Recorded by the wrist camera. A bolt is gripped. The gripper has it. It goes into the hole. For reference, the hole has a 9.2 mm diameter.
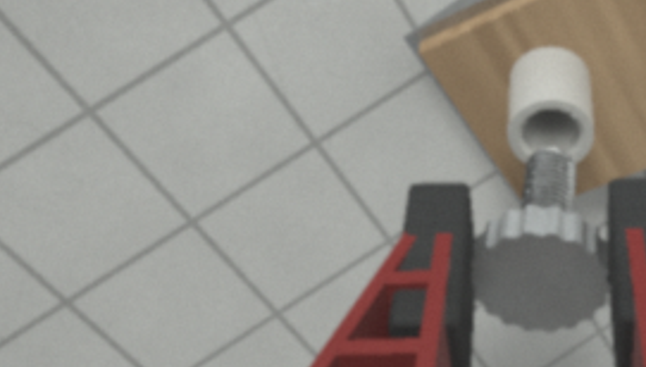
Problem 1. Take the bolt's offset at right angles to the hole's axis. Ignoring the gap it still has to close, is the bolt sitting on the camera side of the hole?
No
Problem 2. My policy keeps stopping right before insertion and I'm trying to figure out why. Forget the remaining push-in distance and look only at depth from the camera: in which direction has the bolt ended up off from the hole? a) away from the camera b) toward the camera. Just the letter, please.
a
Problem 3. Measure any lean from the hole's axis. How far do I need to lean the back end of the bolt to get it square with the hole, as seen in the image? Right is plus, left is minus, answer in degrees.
4°
